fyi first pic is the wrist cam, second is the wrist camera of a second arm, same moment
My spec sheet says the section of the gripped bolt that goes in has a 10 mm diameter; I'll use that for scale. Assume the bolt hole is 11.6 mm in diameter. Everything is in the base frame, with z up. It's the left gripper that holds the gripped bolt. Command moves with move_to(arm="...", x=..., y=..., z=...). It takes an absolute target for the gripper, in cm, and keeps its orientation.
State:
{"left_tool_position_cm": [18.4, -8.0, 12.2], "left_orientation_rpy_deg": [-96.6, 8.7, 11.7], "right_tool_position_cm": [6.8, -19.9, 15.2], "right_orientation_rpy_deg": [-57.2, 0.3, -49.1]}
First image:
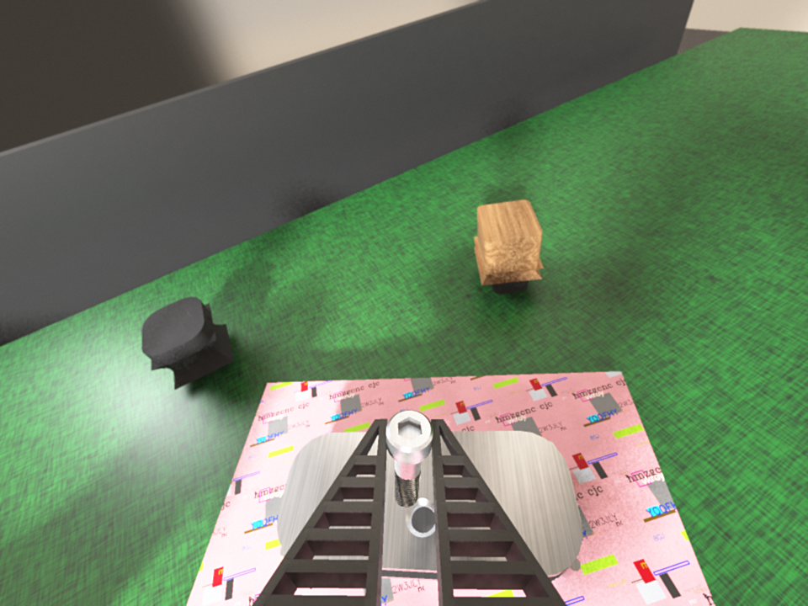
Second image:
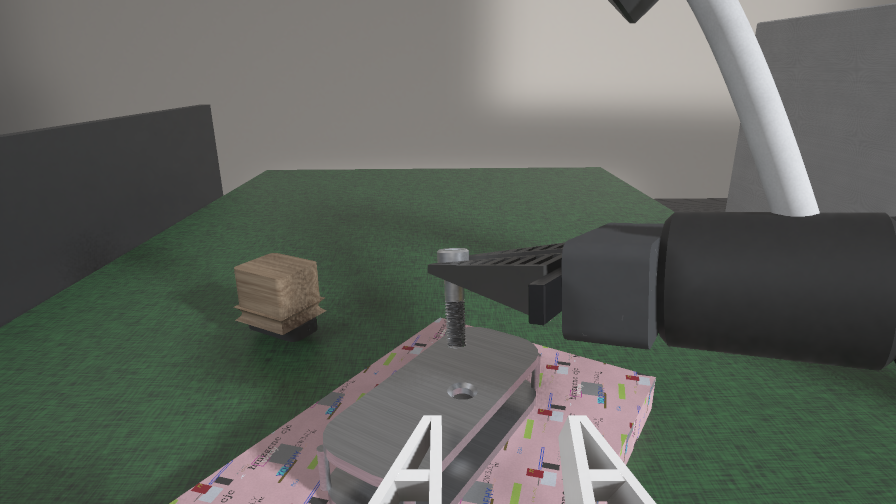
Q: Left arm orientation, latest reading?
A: [-96.6, 8.7, 11.7]
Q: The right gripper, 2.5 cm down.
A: move_to(arm="right", x=6.8, y=-19.9, z=12.7)
